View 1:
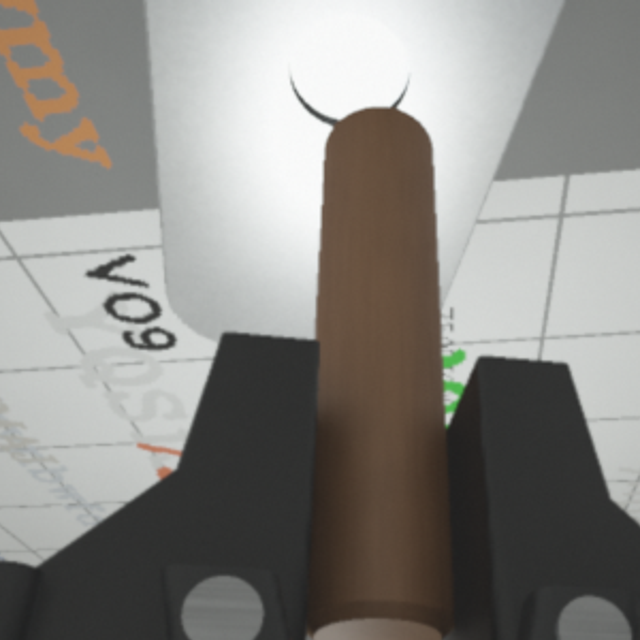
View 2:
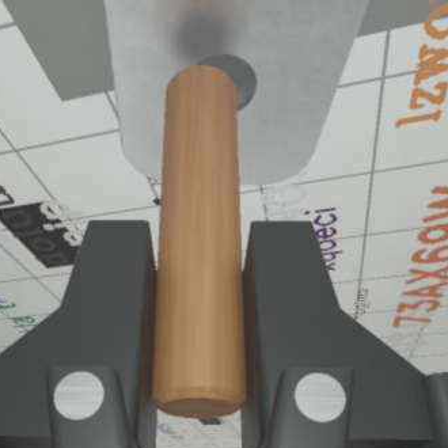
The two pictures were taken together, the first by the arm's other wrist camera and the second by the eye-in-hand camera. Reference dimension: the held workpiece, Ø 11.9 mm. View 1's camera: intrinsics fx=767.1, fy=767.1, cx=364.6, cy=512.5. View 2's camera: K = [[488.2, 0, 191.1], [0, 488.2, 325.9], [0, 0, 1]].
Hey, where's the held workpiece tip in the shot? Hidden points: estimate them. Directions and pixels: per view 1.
(378, 149)

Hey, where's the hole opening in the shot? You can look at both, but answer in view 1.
(349, 76)

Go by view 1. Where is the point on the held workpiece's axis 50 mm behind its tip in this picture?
(377, 584)

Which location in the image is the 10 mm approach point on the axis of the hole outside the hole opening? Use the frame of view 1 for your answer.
(347, 140)

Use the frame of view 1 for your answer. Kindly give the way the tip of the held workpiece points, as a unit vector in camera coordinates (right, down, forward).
[0.01, -0.90, 0.44]

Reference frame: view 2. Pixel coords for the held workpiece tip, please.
(200, 92)

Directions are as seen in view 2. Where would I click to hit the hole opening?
(221, 86)

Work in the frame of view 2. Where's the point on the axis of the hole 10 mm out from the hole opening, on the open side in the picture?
(222, 127)

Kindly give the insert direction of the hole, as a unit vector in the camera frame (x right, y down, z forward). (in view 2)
[0.01, -0.91, 0.41]

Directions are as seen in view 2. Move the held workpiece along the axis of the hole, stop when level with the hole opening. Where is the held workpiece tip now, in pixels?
(201, 68)

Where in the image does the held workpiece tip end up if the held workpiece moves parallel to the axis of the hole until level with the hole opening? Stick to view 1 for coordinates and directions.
(378, 112)

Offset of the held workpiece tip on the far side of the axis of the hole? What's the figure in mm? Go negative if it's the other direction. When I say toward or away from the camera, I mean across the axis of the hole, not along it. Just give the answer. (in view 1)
4

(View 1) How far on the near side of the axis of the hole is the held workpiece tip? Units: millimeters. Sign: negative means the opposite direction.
-4

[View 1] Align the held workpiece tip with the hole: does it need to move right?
No

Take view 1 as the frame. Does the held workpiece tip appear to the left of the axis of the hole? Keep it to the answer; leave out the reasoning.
No

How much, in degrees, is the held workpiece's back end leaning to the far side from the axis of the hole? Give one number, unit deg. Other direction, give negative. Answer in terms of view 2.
0.0

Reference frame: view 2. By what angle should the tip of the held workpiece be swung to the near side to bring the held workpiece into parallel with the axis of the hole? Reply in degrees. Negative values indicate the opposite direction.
0.0
